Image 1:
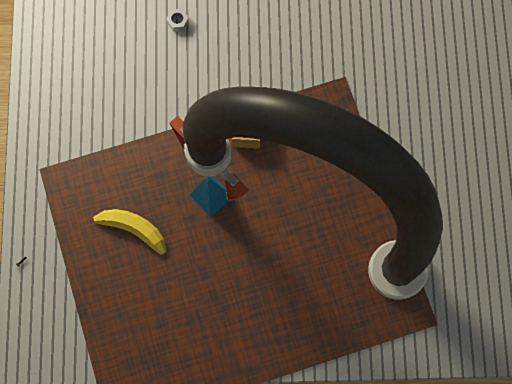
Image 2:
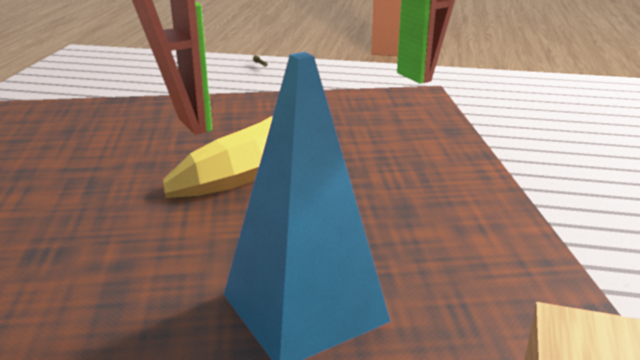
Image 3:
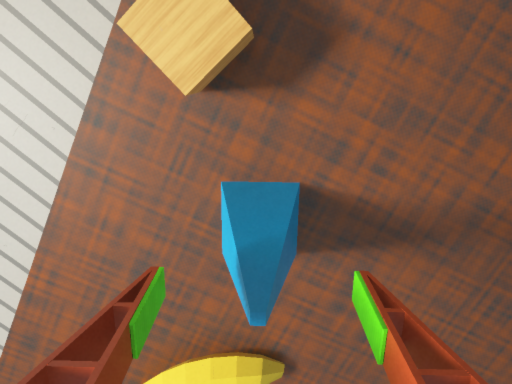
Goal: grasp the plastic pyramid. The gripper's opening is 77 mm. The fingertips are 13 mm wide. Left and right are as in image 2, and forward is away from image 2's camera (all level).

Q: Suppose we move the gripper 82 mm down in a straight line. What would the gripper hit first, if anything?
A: Nothing
